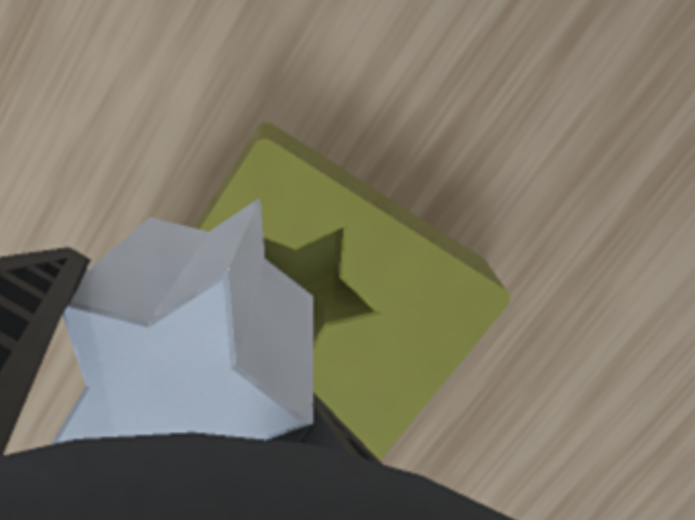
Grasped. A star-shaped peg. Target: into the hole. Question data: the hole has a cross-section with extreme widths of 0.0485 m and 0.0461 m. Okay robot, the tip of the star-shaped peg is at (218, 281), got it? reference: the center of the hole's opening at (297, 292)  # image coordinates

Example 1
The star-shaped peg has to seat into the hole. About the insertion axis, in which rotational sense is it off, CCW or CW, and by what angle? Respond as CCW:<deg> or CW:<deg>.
CCW:7
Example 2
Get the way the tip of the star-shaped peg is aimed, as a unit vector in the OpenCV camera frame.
[0.15, -0.22, 0.96]
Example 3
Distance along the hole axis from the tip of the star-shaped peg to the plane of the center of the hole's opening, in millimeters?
68 mm
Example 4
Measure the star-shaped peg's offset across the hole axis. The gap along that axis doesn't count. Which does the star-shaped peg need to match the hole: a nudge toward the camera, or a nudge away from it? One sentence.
It needs a nudge away from the camera.
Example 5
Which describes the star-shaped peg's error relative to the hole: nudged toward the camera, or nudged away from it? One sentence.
It's nudged toward the camera.
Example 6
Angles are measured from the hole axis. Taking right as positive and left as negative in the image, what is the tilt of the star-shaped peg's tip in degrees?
2°
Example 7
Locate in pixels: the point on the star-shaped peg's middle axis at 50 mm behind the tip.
(191, 341)
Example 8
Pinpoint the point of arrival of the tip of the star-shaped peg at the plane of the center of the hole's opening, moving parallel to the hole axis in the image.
(233, 211)
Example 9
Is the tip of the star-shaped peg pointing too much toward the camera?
No
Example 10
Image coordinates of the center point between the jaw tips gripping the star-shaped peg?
(176, 344)
